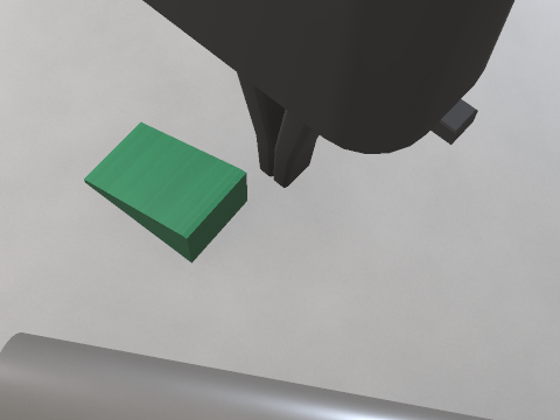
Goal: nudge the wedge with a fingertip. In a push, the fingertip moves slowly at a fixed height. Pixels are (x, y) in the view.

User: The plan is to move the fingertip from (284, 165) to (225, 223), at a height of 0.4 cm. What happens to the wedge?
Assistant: It slides, and turns clockwise by about 30° (seen from above).
